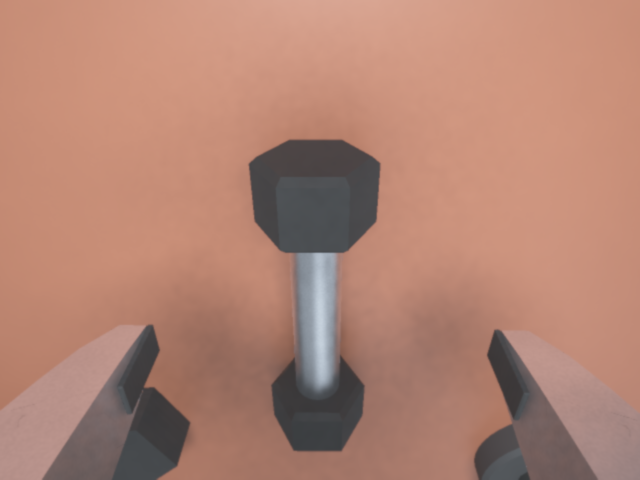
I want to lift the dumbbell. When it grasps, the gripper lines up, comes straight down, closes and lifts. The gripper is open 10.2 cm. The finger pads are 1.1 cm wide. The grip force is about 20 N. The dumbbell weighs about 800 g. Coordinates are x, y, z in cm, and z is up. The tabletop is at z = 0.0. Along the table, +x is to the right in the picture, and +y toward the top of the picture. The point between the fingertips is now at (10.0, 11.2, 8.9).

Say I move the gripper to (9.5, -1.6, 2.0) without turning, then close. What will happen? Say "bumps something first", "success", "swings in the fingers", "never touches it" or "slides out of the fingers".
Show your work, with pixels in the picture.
Open fingertips: (229, 408) and (399, 411)
Their height above the table: 2.0 cm
Way in: clear.
The fingers overlap it by 2.6 cm from their tips.
Width at the pads: 5.2 cm
Once gripped, the pads press on it head-on.
Weight: about 800 g
Center of mass: (316, 314), 8.0 cm horizontally from the middle of where it's gripped
That's more twist than the pads can resist.
Answer: swings in the fingers
